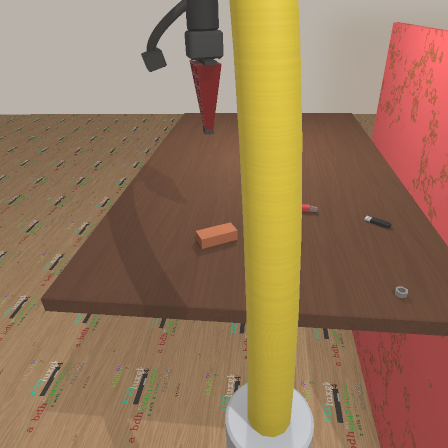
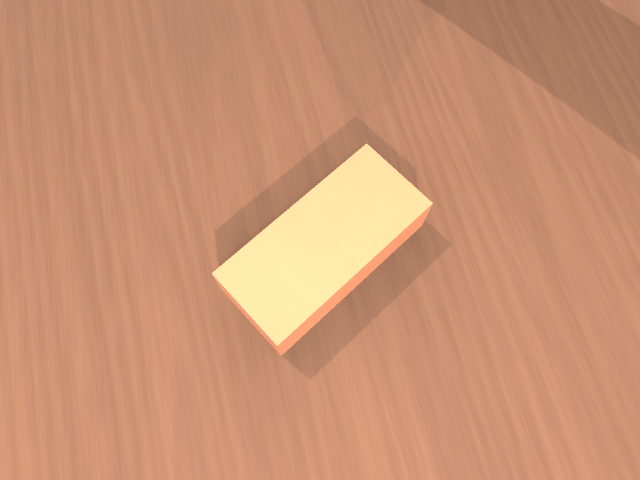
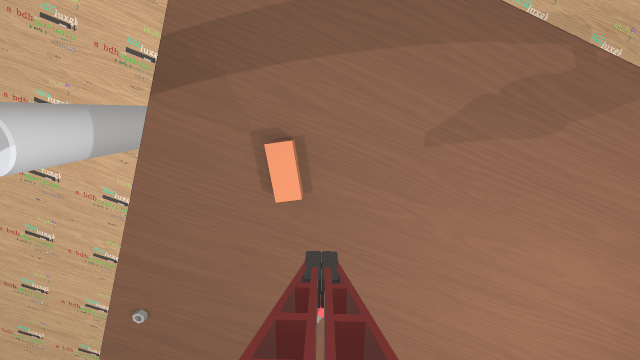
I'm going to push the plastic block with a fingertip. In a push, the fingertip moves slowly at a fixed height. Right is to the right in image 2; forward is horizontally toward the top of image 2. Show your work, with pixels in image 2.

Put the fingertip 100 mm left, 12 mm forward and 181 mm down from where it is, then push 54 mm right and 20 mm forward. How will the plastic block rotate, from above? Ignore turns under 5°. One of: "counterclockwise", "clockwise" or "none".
Center of mass: (324, 247)
Path: (92, 327) to (257, 270)
The line of the push goes through the center of mass.
That leaves almost no lever to turn it.
Answer: none
